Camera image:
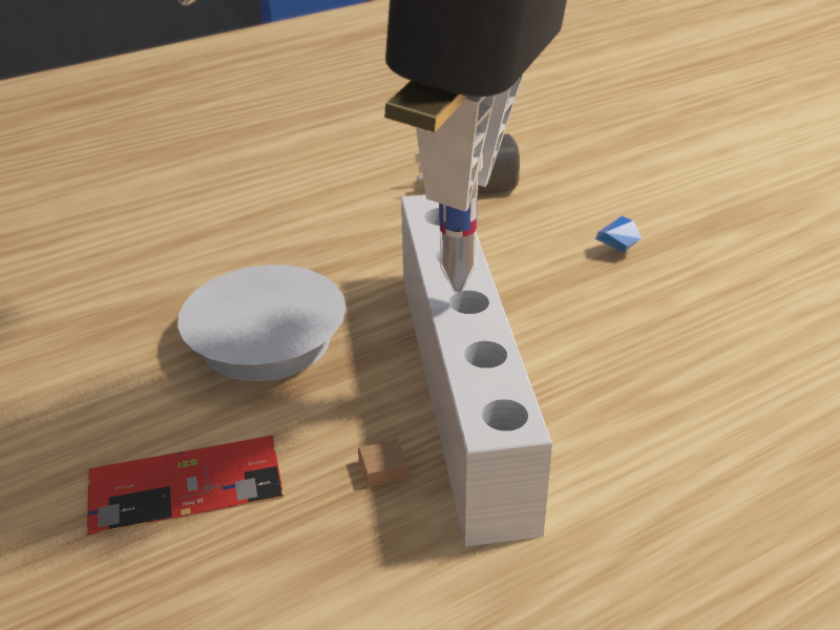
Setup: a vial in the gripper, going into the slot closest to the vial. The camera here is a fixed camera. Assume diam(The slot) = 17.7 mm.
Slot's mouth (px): (469,302)
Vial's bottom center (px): (457,291)
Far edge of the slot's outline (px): (469,290)
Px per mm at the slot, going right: 2.3
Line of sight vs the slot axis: 54°
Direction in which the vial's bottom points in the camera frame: [0.02, 0.79, 0.61]
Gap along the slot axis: 0.007 m
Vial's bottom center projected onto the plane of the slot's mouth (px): (457,304)
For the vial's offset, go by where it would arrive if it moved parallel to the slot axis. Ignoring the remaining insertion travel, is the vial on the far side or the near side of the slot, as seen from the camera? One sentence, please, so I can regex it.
It is on the near side.
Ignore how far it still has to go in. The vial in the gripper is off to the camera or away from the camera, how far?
To the camera, 2 mm.
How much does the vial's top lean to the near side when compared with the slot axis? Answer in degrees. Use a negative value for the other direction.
+1
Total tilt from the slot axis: 1°
